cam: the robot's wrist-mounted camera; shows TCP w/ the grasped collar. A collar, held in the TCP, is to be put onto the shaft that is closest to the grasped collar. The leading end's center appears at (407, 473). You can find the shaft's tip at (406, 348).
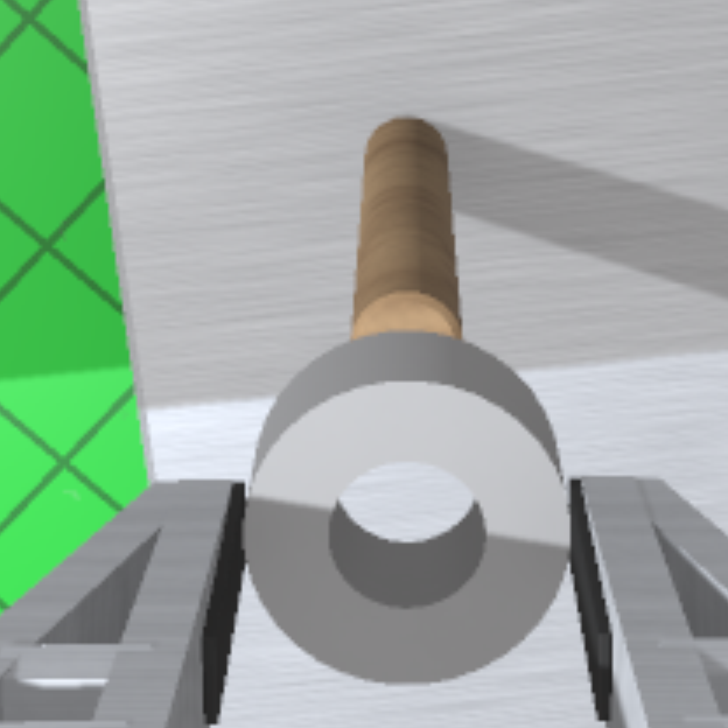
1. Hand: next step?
It's lined up and straight, so slide it straight on.
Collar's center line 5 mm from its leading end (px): (407, 509)
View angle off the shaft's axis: 19°
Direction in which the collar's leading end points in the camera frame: [0.00, -0.22, 0.98]
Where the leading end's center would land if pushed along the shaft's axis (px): (406, 348)
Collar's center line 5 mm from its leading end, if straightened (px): (407, 508)
